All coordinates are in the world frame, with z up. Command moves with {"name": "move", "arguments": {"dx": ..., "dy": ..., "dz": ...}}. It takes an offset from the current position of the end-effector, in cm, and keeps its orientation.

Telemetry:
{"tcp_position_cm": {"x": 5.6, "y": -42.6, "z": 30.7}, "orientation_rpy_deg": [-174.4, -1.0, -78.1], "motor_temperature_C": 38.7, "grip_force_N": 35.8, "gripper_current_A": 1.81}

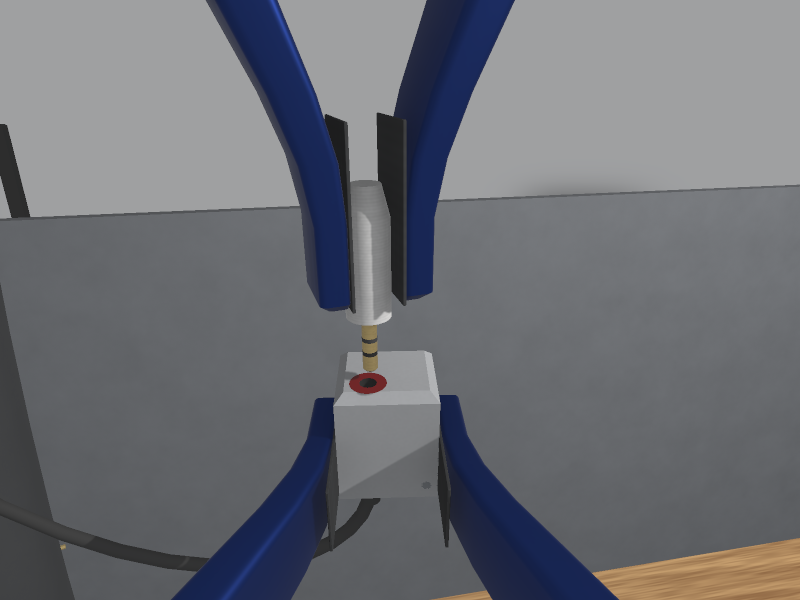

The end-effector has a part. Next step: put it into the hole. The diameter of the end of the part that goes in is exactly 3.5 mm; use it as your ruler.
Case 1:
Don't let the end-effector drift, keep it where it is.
{"name": "move", "arguments": {"dx": 0.0, "dy": 0.0, "dz": 0.0}}
